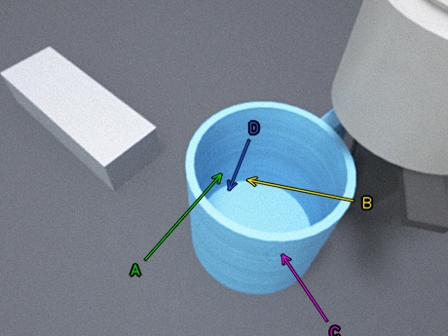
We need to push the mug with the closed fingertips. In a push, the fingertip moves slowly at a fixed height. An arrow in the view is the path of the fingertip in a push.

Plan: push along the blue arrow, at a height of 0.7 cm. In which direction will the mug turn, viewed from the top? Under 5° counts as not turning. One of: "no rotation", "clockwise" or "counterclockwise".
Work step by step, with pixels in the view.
The push goes from (248, 140) to (229, 189).
In the view, it goes mostly down.
The center of mass is at (266, 201). Projected to the push's height, it's at (260, 220).
The push's line passes left of the center of mass.
Pushing down, left of the center of mass, turns it counterclockwise.
Answer: counterclockwise
